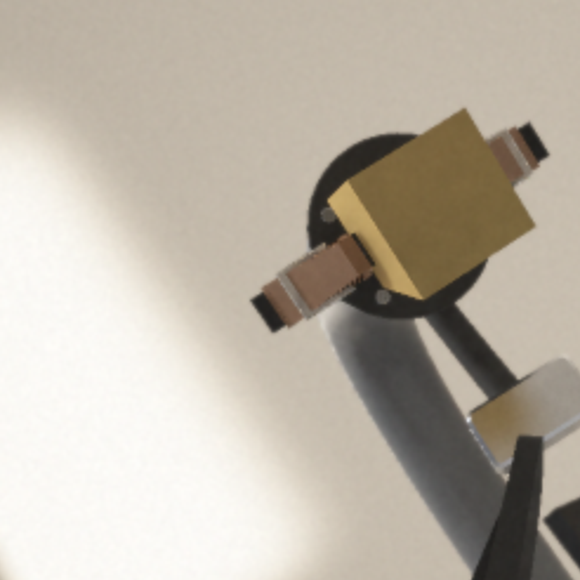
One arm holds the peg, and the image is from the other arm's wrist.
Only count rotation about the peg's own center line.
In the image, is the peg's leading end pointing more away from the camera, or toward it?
Toward
